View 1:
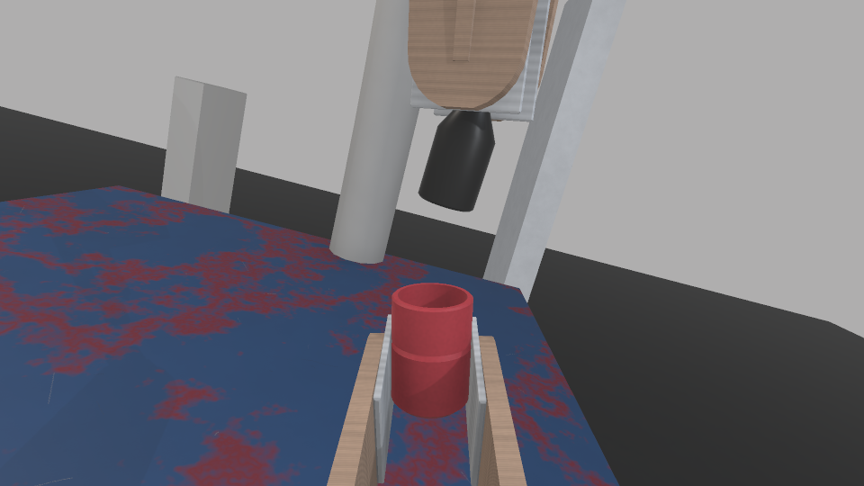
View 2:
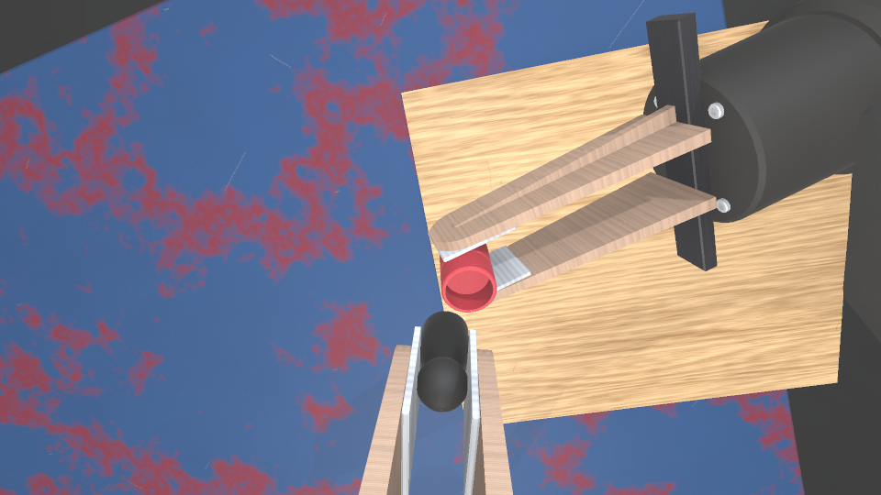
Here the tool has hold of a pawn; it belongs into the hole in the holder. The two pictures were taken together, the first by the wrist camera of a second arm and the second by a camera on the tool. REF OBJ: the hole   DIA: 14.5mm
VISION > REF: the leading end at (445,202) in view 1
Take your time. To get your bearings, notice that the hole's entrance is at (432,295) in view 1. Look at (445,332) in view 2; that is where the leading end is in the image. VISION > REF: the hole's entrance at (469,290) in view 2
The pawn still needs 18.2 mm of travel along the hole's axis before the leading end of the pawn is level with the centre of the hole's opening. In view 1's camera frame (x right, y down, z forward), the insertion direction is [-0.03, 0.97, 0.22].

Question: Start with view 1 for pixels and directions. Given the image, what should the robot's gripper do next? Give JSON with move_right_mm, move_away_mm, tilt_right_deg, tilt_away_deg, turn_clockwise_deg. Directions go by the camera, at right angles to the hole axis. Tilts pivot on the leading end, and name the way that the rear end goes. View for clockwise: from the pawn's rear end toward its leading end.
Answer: {"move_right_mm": -2.1, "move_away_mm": -7.7, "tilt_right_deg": -15, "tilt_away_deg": 2, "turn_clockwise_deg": 0}
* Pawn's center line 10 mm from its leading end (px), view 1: (459,157)
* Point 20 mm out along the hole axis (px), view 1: (435,198)
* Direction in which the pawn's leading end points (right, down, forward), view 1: [-0.29, 0.92, 0.25]
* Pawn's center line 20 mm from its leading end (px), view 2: (443,369)
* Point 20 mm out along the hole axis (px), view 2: (475,333)
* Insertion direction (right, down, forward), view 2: [-0.03, -0.48, 0.87]
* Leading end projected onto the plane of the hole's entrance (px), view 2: (442,293)
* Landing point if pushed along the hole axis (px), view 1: (442,283)
